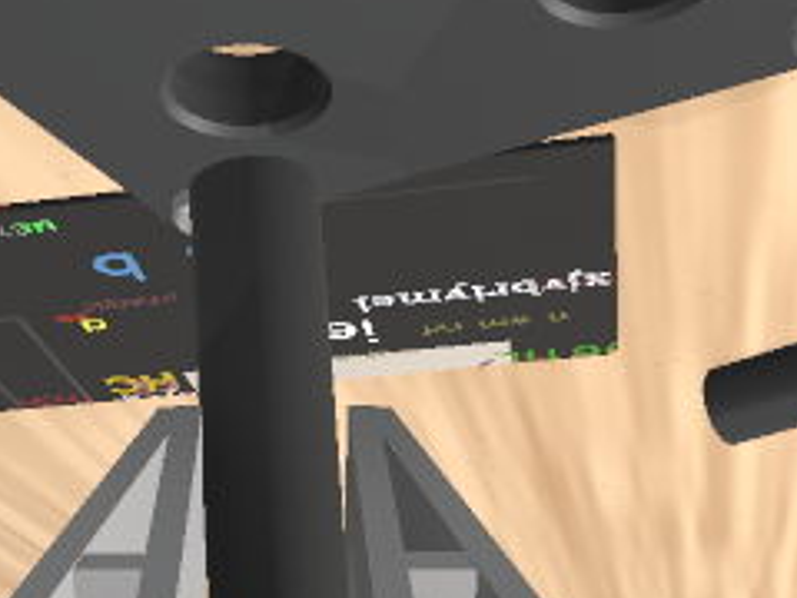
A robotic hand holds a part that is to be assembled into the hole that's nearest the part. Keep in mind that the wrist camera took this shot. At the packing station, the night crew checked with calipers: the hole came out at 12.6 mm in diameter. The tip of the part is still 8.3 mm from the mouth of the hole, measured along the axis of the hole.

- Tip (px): (253, 188)
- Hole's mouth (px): (246, 94)
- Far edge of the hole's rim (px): (247, 134)
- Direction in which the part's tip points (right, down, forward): [-0.06, -0.95, 0.32]
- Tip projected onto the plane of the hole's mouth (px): (252, 98)
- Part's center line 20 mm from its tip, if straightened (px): (257, 421)

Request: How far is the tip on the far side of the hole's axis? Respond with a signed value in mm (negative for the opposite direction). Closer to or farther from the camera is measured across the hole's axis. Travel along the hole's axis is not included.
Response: 0.6

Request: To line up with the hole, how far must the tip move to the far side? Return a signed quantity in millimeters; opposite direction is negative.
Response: -0.6

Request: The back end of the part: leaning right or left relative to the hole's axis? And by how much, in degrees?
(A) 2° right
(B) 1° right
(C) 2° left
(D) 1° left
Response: A
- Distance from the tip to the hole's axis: 0.8 mm
